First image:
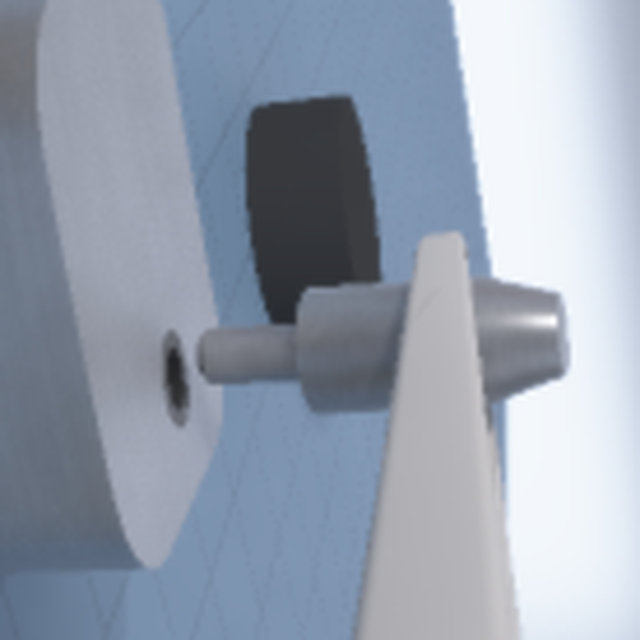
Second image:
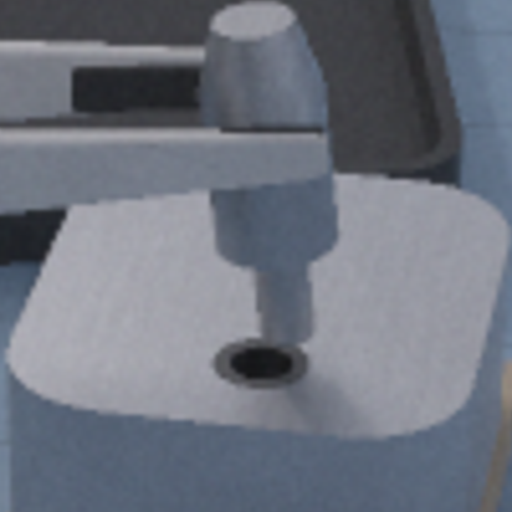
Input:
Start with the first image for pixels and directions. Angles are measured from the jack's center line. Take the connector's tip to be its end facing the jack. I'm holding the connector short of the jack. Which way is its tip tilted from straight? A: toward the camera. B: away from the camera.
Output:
B
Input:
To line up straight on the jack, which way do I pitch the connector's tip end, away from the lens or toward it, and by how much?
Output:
Toward the lens, 6°
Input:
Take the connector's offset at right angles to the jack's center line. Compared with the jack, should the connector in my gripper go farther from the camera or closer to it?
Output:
It should go closer to the camera.
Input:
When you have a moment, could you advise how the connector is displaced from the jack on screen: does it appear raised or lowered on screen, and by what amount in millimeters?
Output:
Raised, 1.9 mm
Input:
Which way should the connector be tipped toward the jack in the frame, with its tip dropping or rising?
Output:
dropping
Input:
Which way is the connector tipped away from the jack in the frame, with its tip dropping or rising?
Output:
rising
